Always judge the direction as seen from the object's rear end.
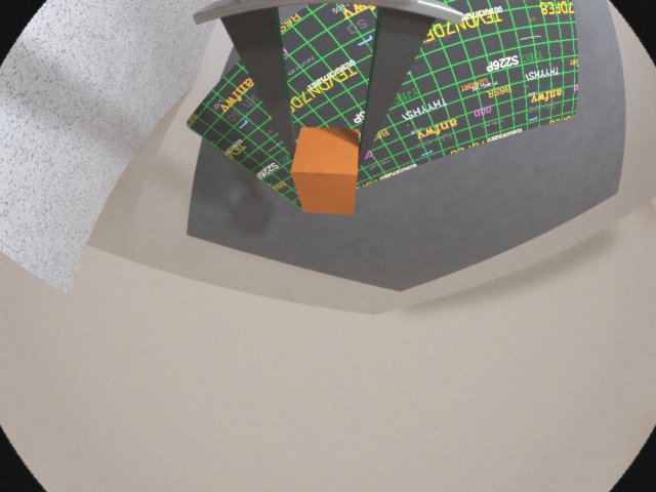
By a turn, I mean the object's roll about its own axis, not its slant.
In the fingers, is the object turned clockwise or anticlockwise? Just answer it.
clockwise
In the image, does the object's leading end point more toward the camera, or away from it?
away
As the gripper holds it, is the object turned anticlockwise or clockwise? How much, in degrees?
clockwise, 6°
